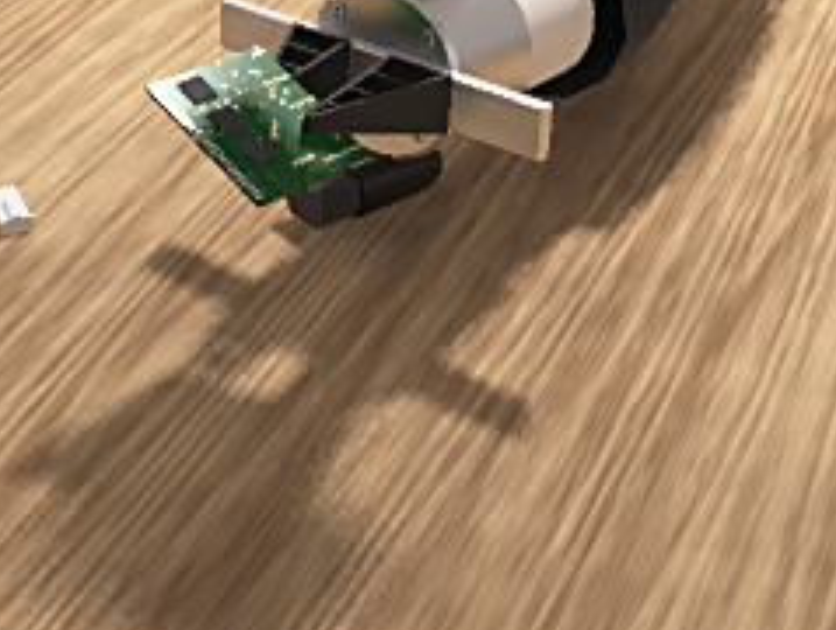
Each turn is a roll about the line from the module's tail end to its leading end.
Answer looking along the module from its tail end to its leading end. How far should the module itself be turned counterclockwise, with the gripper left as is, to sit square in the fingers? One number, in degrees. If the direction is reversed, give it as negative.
-23
